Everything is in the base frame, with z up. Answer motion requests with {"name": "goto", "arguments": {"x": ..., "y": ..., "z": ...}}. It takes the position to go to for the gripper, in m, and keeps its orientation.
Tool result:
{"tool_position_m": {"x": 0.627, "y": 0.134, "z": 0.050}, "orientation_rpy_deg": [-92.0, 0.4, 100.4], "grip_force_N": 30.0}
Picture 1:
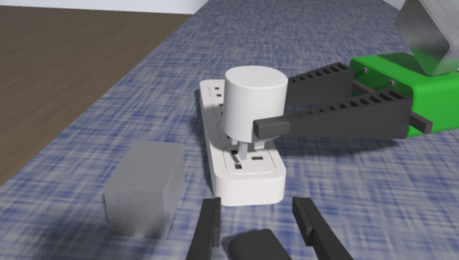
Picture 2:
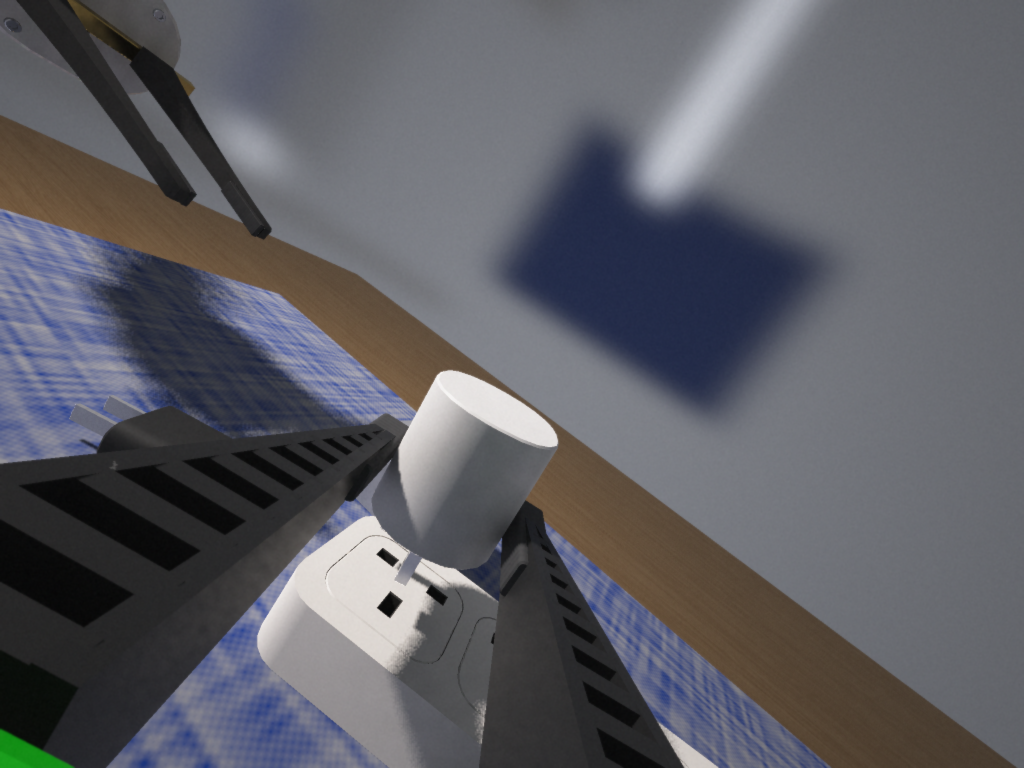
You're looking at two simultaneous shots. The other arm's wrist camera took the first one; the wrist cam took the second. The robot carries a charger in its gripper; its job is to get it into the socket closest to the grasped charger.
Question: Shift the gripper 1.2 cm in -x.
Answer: {"name": "goto", "arguments": {"x": 0.615, "y": 0.134, "z": 0.050}}
